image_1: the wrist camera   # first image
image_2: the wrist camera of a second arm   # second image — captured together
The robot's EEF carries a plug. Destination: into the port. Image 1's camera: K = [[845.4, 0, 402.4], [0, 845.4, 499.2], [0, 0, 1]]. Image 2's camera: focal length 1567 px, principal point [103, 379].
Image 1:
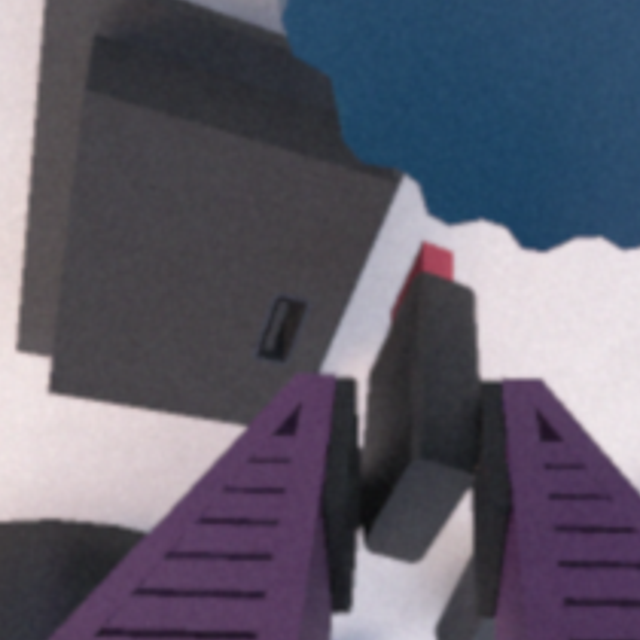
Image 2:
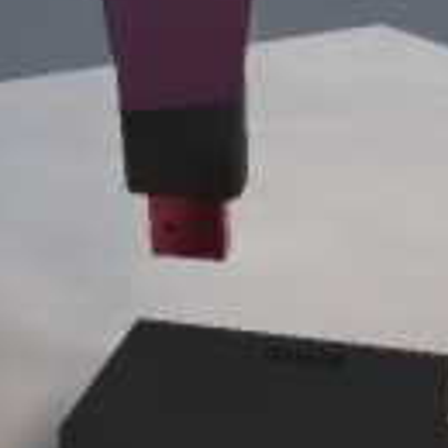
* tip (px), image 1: [421, 282]
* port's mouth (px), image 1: [281, 330]
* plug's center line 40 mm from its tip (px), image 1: [416, 499]
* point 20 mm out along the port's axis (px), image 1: [289, 424]
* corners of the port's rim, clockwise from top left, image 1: [277, 295], [308, 302], [285, 362], [255, 356]
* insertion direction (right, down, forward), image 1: [-0.14, -0.78, 0.61]
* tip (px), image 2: [191, 252]
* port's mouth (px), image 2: [303, 358]
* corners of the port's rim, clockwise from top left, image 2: [266, 347], [346, 357], [340, 370], [259, 360]
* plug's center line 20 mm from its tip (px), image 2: [184, 140]
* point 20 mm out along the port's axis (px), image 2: [309, 234]
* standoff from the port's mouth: 10.2 mm
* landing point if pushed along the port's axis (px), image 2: [190, 310]
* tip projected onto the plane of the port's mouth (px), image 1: [409, 237]

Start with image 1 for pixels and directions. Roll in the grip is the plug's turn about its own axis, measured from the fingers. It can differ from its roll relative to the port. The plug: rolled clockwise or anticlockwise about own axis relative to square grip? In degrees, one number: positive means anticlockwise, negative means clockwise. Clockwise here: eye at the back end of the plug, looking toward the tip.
-21

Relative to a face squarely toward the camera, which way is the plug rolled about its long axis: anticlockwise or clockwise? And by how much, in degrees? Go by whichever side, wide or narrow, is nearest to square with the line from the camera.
clockwise, 21 degrees

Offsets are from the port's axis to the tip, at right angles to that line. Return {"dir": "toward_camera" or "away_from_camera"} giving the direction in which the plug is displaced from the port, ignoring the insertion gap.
{"dir": "toward_camera"}

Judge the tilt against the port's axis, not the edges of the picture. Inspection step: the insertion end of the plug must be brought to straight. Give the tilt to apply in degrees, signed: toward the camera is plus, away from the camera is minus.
6°

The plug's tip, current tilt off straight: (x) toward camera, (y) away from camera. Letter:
y

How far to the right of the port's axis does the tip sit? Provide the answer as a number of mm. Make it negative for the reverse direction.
20.8

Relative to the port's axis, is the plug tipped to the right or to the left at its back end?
left

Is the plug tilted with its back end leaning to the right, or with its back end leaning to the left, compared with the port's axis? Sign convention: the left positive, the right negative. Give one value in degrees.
9
